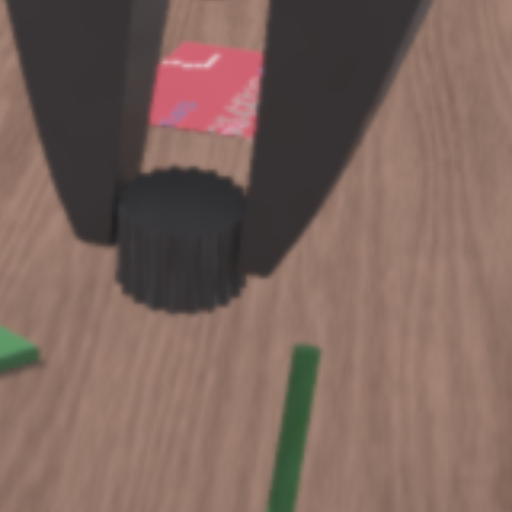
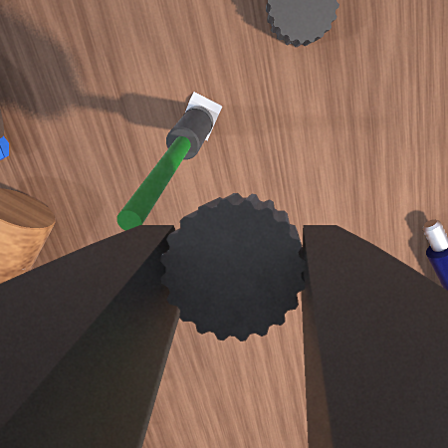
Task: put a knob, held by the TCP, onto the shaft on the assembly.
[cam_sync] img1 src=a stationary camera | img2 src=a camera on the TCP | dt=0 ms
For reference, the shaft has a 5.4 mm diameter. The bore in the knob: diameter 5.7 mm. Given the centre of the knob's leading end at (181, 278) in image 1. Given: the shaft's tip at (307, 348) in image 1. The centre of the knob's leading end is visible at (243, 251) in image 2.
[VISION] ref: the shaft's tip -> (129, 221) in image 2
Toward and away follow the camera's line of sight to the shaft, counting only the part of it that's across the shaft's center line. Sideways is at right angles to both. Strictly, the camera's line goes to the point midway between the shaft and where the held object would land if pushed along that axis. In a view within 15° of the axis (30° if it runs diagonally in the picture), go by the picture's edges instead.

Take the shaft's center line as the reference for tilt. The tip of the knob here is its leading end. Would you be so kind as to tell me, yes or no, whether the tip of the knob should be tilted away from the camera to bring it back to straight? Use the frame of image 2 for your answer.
No
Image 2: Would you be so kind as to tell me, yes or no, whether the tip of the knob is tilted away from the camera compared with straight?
Yes
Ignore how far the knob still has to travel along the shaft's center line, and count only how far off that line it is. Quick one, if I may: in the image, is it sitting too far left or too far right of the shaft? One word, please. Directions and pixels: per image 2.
right
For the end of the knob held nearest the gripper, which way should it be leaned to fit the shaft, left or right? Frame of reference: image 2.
right
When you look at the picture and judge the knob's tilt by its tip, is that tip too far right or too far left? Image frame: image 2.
The tip is too far right.
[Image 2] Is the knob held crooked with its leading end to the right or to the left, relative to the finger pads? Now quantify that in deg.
left, 1 degree
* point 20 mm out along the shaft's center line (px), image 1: (324, 248)
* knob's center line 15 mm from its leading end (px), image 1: (184, 212)
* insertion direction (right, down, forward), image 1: [-0.21, 0.95, 0.23]
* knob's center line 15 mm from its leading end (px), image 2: (235, 268)
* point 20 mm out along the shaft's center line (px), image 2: (92, 274)
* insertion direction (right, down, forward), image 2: [0.00, -0.52, 0.86]
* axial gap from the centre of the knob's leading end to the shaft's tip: 8.1 mm
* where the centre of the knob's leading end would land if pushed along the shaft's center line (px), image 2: (246, 231)
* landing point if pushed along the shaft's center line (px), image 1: (175, 319)
